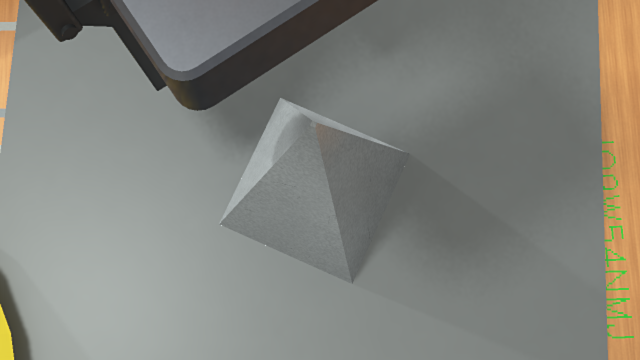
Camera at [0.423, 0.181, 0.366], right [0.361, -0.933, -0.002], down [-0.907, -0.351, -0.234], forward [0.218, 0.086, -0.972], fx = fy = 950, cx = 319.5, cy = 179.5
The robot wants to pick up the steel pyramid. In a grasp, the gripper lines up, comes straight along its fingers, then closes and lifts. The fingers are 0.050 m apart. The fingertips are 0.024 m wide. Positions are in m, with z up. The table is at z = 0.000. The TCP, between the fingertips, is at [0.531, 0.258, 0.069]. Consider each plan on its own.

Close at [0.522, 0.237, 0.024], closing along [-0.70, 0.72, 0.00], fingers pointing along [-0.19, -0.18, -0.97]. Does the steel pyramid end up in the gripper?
No.

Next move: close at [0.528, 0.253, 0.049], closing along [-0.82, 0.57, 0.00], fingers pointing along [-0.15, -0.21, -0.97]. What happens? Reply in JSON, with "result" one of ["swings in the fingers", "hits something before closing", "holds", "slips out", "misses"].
{"result": "misses"}
